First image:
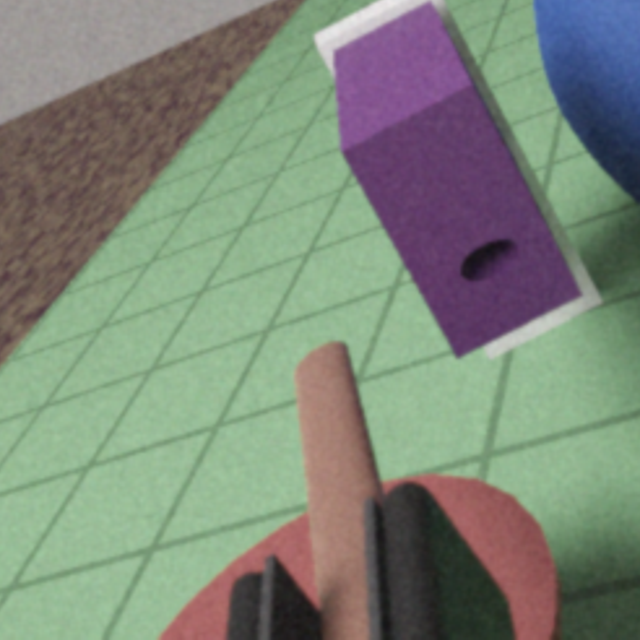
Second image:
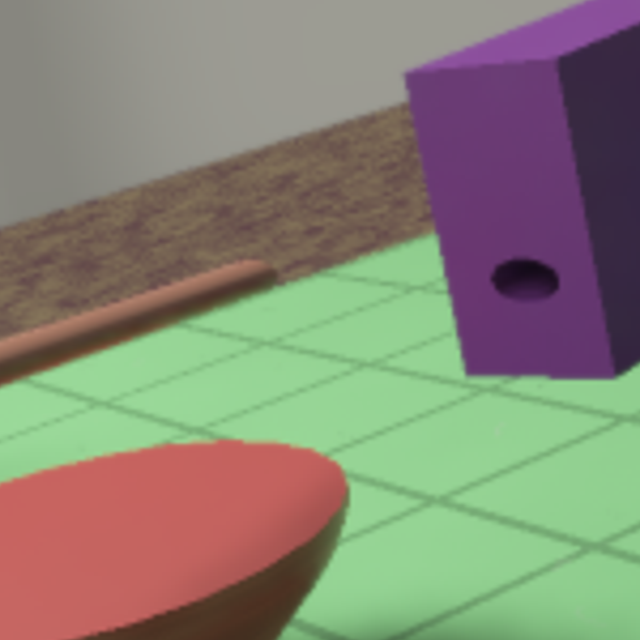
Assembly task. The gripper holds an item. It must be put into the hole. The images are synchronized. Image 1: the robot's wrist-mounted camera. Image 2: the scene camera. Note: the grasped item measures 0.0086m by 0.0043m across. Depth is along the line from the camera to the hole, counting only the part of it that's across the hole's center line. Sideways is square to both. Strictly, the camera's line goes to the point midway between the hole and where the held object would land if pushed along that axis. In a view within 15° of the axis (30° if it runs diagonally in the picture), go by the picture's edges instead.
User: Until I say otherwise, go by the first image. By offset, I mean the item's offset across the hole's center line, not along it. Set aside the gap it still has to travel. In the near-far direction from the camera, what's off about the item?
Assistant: It's too far from the camera.
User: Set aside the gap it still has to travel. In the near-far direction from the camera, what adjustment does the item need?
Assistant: Move it nearer the camera.
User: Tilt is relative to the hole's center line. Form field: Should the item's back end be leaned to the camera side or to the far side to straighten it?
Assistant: The back end should be leaned 8° to the far side.
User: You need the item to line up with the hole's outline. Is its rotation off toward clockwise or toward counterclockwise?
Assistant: It's off toward counterclockwise.
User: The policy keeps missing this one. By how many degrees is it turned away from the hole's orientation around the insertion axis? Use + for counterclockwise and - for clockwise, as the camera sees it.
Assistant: 5°
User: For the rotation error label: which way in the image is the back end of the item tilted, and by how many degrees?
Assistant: Right, 4°
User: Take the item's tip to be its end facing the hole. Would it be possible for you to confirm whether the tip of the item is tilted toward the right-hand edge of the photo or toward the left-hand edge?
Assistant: It is tilted toward the left-hand edge.
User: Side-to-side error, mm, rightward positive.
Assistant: -26.4 mm
